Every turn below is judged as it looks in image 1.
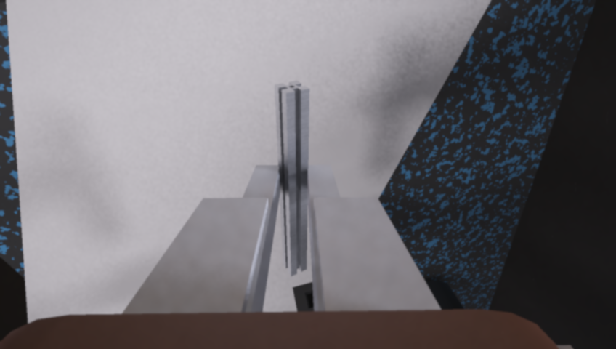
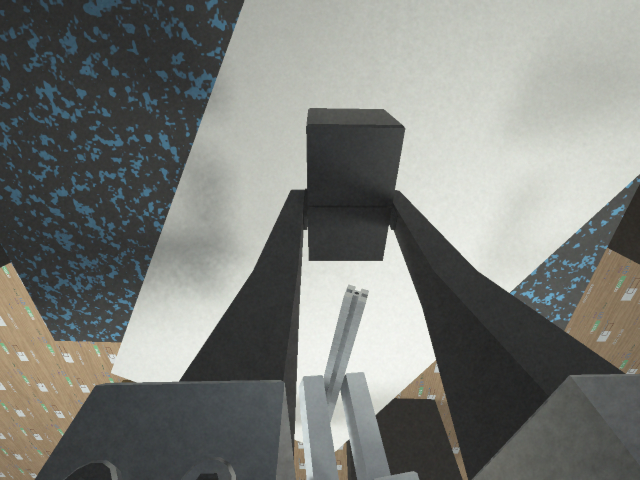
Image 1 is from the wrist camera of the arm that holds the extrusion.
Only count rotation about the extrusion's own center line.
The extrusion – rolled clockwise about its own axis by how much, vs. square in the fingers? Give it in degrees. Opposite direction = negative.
-29
